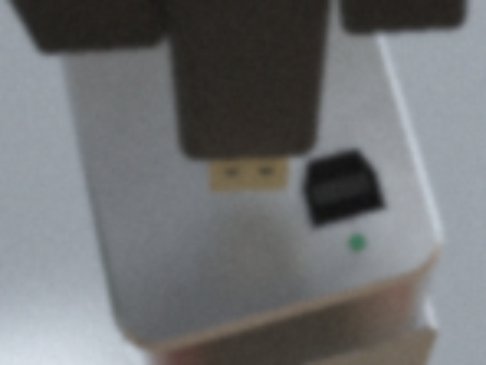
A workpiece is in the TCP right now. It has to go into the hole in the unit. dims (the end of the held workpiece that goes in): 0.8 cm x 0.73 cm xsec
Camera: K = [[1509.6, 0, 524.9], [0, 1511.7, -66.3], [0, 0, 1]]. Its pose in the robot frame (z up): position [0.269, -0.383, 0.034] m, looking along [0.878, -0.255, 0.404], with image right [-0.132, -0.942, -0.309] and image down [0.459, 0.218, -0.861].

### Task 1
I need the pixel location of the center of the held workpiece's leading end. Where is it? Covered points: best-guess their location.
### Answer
[248, 159]
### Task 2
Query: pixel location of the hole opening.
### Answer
[341, 186]
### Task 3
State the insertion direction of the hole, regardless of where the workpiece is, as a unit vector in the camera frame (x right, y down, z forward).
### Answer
[-0.13, 0.46, 0.88]
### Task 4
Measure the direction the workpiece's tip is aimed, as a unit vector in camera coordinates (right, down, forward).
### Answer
[-0.16, 0.51, 0.85]
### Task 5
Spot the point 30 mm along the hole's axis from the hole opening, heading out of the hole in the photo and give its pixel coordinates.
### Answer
[349, 89]
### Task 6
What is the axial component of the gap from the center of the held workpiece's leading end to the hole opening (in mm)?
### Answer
13.1
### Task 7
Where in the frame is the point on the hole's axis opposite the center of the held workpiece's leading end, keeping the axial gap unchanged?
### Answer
[344, 148]
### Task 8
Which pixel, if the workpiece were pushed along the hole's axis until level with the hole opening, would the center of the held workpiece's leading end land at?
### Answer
[251, 197]
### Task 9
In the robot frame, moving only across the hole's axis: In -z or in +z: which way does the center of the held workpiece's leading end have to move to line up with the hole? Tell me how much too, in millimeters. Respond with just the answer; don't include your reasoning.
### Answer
1.5 mm -z
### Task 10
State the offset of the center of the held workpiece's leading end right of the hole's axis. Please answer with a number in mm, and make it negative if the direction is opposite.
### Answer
-10.1
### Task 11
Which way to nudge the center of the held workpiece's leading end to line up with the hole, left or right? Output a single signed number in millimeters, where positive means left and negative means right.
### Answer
-10.1
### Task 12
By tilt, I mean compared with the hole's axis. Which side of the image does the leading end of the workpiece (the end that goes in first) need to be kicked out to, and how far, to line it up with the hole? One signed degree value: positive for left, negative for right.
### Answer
-1.6°
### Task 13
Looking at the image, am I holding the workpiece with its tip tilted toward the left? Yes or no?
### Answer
Yes
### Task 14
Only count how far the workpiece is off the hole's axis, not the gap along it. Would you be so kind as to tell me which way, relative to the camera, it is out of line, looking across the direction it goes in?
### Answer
Toward the camera
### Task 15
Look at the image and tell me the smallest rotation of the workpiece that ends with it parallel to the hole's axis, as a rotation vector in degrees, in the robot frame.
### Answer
[0, -3, -2]
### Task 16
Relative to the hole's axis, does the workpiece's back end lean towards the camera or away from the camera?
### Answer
away
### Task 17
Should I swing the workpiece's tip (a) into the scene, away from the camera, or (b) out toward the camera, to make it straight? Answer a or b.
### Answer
a
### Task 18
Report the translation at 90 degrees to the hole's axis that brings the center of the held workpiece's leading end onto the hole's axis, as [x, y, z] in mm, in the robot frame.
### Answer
[0.0, -10.0, -1.5]
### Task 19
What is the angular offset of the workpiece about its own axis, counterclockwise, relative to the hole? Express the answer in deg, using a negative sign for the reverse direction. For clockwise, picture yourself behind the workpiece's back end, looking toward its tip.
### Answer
-12.5
